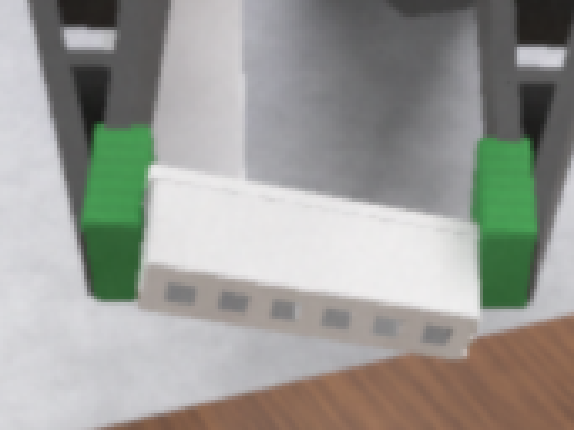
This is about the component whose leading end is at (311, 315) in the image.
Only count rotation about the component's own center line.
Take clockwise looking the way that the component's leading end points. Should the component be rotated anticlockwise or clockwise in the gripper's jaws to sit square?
Clockwise

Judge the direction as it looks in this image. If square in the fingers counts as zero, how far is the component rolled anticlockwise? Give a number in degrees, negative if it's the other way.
-13
